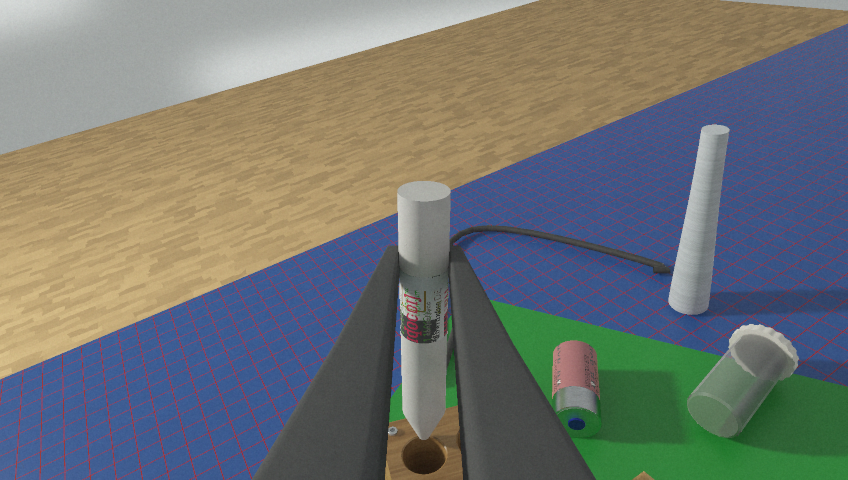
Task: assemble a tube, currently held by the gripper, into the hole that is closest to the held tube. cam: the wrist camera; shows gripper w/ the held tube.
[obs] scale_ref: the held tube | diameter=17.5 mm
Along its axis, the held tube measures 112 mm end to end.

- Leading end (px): (423, 436)
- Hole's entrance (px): (424, 454)
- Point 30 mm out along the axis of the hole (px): (421, 403)
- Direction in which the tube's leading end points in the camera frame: [0.00, 0.89, 0.46]
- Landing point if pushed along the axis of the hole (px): (424, 438)

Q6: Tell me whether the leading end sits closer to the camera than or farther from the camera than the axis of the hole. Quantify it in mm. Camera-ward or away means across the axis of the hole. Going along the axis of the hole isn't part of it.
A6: Farther, 7.7 mm

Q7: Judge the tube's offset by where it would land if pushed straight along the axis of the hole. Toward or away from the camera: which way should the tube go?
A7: Toward the camera

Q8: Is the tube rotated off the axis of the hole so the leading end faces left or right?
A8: Left

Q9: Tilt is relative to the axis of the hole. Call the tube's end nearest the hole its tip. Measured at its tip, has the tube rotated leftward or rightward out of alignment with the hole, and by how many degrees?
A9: Leftward, 2°

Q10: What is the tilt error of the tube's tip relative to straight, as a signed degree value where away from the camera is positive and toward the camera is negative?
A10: -4°

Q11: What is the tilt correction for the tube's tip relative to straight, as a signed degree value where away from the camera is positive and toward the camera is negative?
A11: +4°
